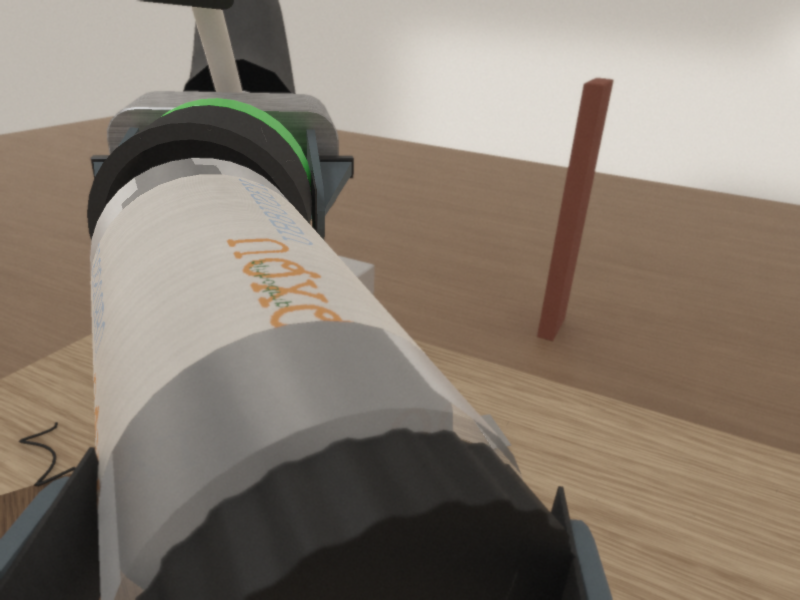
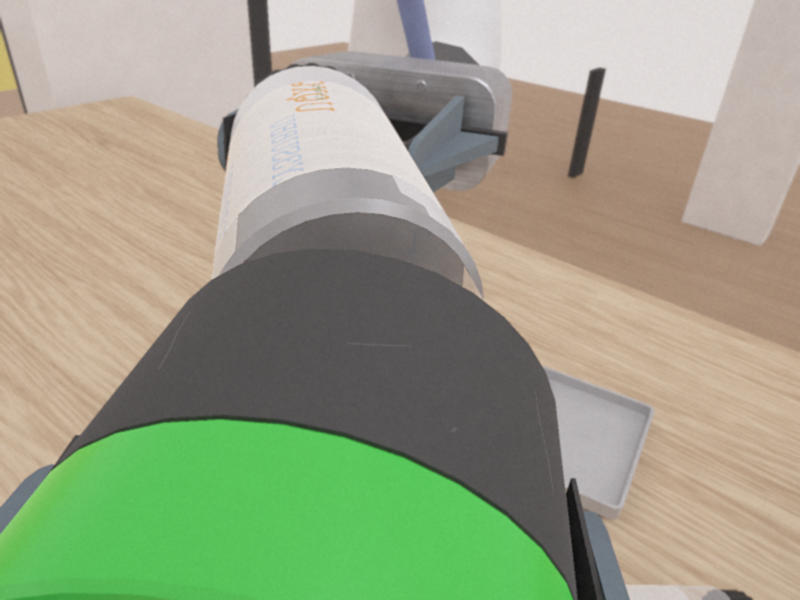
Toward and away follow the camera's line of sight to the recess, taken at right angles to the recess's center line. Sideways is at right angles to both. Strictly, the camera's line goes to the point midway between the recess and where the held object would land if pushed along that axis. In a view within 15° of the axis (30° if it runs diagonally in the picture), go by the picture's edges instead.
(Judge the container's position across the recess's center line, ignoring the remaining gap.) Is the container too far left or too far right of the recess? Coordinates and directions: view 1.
right
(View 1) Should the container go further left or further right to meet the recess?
left
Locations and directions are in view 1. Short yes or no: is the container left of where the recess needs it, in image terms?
No
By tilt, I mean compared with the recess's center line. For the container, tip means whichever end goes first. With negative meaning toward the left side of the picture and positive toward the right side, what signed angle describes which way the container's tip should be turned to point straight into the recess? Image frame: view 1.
+17°
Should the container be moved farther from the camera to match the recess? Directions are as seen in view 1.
Yes
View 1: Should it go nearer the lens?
No
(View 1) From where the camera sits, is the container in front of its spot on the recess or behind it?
in front
